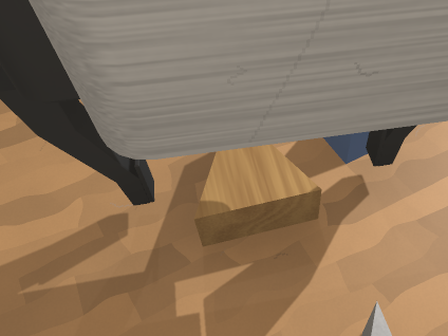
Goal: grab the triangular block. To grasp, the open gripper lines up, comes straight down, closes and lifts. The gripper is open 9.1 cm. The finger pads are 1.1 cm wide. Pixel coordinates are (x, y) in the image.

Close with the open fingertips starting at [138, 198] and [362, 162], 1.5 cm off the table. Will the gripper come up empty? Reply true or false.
false
